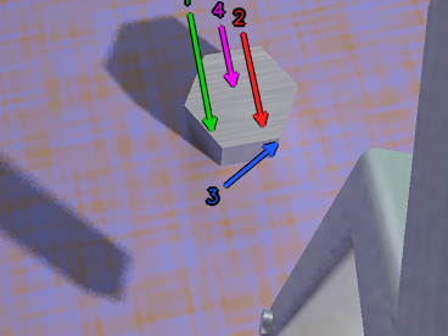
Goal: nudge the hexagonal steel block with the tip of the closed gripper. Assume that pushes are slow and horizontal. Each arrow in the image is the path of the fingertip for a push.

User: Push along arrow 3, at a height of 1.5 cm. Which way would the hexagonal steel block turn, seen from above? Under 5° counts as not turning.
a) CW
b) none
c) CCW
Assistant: c
